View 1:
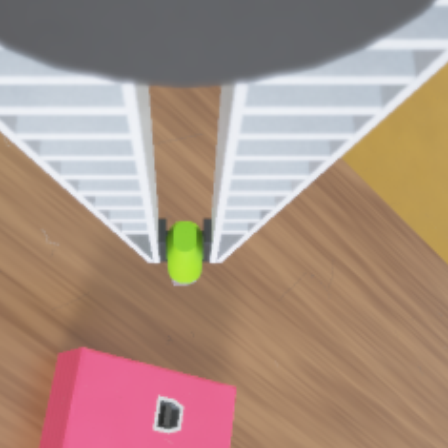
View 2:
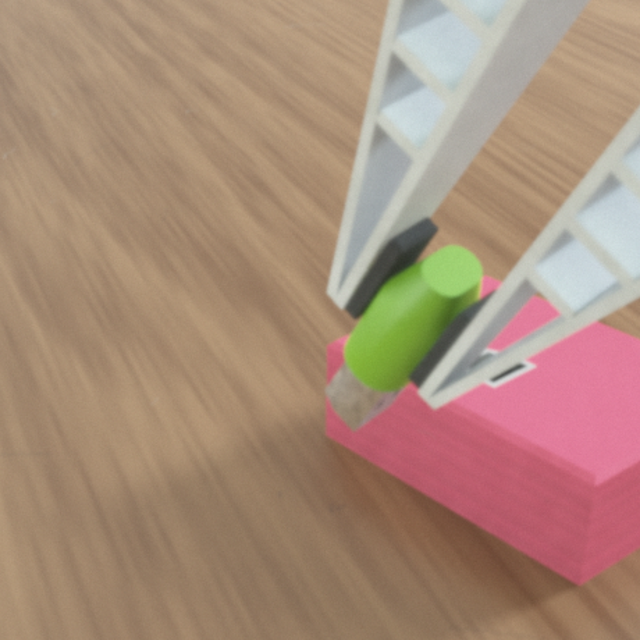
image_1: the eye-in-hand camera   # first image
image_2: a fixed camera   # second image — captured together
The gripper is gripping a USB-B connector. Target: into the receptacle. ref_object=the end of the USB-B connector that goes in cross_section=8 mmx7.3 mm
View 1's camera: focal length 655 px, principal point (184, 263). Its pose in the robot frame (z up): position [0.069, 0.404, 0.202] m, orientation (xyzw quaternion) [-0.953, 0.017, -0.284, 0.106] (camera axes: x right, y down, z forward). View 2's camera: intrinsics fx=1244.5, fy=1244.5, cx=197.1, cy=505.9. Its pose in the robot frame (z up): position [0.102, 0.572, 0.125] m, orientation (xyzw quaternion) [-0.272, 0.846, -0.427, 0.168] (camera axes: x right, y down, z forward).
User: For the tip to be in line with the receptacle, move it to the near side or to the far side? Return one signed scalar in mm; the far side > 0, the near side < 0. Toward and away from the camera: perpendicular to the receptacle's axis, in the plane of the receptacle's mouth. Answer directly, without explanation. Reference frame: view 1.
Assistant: -7
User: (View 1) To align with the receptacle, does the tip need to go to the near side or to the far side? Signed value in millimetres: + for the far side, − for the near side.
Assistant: -7
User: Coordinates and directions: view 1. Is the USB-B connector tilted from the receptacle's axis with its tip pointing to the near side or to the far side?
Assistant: Far side
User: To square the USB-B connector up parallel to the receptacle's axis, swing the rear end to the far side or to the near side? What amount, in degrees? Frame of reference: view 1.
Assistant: Far side, 31°
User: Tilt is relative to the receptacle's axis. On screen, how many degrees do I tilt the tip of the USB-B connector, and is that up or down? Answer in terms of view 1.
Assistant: 13°, up
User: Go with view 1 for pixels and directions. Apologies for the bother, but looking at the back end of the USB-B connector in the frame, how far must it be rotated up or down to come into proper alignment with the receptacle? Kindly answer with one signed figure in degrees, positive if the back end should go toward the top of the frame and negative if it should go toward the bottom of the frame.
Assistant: -13°
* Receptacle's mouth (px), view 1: (168, 415)
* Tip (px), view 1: (184, 273)
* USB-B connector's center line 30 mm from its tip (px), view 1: (184, 237)
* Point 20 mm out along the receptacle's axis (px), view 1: (204, 414)
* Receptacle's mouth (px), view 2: (493, 366)
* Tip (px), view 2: (354, 400)
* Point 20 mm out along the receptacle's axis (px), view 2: (503, 256)
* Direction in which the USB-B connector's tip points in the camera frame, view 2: [-0.28, 0.44, 0.85]
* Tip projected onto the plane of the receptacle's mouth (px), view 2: (352, 484)
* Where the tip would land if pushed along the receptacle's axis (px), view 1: (161, 282)
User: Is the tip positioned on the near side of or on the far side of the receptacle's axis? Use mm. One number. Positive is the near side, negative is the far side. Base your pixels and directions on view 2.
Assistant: 38
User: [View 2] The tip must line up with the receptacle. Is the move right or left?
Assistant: Right
